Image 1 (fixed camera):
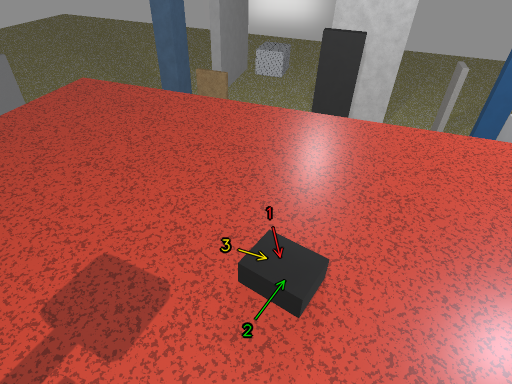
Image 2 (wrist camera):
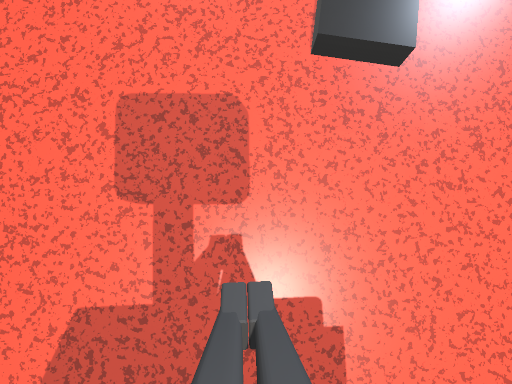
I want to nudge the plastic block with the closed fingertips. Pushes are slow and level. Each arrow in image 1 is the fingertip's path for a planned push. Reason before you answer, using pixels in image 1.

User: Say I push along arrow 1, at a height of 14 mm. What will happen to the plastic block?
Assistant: Center of mass: [283, 270]
Path: [273, 227] to [280, 256]
The line of the push goes through the center of mass.
The fingertip meets that side 42° from head-on, so it slides along it, and the force ends up right of the center of mass.
That turns it counterclockwise.
Answer: It slides, and turns counterclockwise by about 15° (seen from above).
